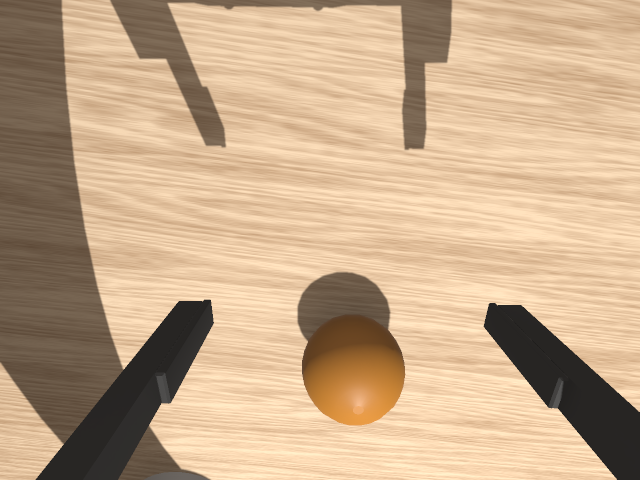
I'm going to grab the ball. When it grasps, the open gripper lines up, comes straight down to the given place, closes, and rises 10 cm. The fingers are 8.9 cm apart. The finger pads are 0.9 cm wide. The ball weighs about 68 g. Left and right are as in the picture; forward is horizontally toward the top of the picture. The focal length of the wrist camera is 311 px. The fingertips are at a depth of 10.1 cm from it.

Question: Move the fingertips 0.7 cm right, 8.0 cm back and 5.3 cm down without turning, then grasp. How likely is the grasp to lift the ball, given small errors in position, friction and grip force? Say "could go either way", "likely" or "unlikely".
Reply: likely

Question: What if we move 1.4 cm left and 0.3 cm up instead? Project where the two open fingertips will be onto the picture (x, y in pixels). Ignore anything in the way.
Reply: (163, 316) and (444, 320)

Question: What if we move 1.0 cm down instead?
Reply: (222, 294) and (471, 298)

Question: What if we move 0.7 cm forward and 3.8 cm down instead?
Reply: (239, 248) and (445, 251)

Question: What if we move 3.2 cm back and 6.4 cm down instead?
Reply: (257, 296) and (417, 298)
